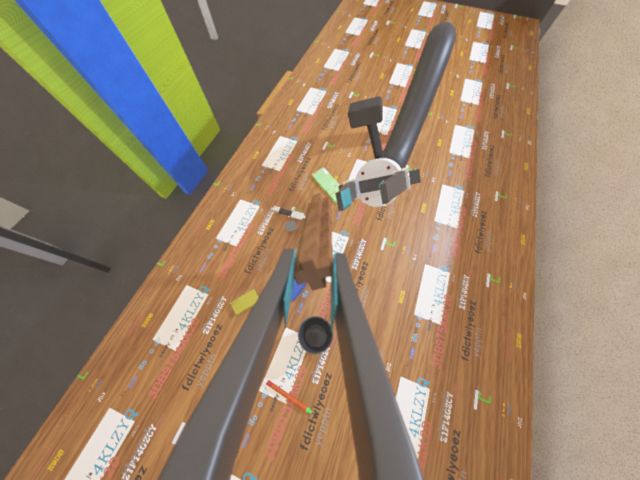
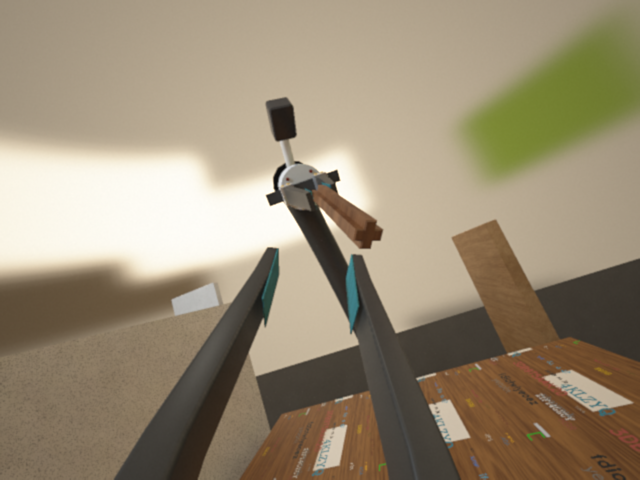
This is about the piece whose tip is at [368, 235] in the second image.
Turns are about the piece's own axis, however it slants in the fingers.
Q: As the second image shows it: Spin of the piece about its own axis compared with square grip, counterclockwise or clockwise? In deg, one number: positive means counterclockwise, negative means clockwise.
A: -24
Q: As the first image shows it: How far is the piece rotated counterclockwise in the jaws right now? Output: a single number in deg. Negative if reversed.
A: 24
